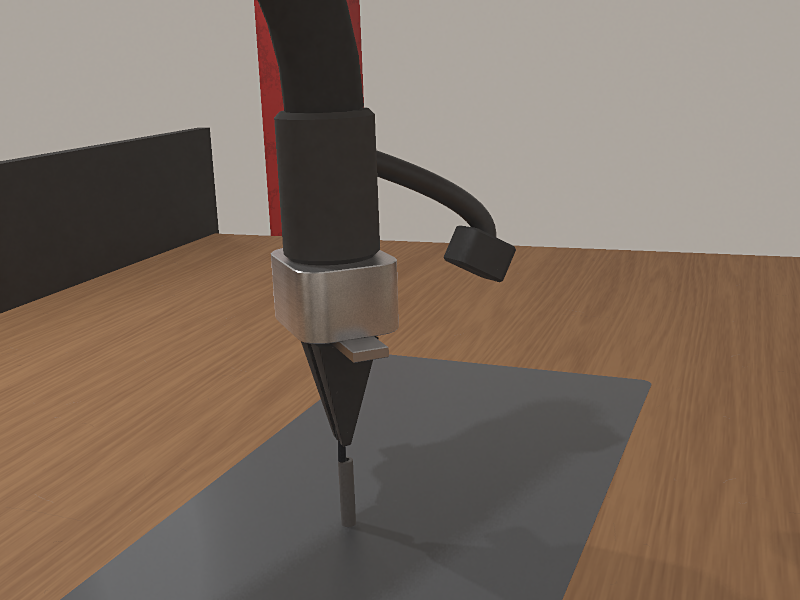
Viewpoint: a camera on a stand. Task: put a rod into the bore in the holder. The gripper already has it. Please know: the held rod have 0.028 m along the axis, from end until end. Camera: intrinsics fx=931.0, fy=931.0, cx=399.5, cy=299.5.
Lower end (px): (342, 460)
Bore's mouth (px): (345, 459)
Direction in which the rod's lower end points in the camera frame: [-0.01, 0.93, 0.37]
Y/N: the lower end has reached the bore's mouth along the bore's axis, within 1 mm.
Yes
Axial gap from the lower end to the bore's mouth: 0.4 mm
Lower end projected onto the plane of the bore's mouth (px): (342, 461)
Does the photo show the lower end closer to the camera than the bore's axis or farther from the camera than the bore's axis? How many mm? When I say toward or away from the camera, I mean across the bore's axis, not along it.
2.5 mm closer
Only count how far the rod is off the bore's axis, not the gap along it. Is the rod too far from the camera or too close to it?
Too close to the camera, by 2.5 mm.
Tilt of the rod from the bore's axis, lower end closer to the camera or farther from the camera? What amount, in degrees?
Unclear from this view: somewhere between 0° and 32° farther. A closer look or another angle would help.
